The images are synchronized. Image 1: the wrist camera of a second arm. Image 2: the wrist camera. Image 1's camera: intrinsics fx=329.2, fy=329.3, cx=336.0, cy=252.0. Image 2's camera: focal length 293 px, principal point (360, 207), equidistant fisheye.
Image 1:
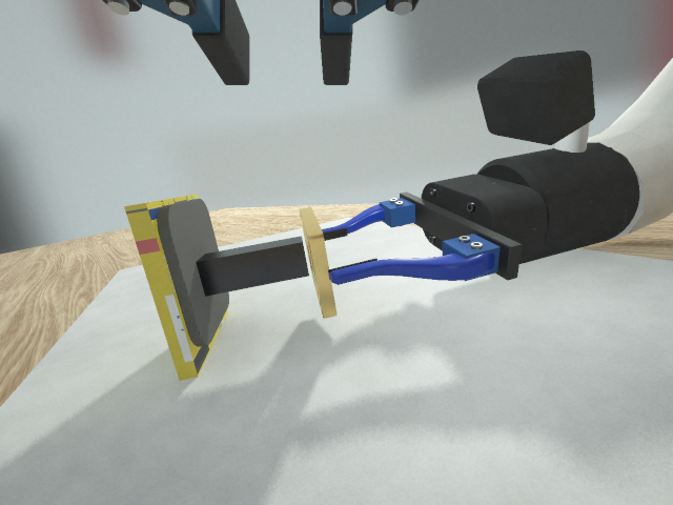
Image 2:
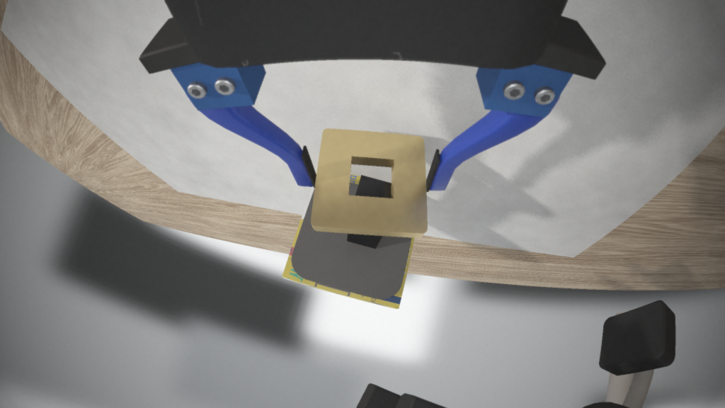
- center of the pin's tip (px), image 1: (305, 255)
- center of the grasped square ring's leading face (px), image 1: (310, 260)
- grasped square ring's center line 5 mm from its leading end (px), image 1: (320, 258)
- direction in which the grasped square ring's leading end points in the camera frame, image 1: [-0.97, 0.21, -0.11]
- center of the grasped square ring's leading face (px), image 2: (370, 184)
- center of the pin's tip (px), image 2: (375, 197)
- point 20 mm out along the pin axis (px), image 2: (383, 174)
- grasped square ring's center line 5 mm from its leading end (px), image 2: (371, 178)
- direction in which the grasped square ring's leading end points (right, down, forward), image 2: [-0.05, 0.36, 0.93]
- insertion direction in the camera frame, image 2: [-0.08, 0.37, 0.93]
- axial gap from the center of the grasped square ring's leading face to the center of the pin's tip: 2 mm
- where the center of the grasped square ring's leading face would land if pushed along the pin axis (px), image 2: (370, 186)
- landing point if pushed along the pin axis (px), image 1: (306, 261)

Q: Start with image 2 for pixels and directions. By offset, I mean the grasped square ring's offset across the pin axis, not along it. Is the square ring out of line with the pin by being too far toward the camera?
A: No

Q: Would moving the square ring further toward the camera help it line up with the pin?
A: Yes

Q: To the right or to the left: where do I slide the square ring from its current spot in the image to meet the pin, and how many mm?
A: To the right, 3 mm

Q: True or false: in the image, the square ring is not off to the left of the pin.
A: False

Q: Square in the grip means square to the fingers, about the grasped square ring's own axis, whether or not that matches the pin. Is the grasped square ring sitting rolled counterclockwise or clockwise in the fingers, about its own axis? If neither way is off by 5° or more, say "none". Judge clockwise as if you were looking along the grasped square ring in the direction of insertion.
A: none

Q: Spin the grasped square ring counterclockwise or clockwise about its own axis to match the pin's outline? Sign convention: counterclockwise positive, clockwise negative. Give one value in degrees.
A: -11

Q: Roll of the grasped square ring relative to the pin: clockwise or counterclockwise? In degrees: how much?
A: counterclockwise, 11°

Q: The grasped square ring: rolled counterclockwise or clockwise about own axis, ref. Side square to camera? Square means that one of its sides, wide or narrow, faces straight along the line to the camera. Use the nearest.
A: counterclockwise

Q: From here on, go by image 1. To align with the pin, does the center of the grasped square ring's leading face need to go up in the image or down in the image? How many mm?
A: up, 3 mm

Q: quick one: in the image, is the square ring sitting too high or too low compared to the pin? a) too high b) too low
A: b
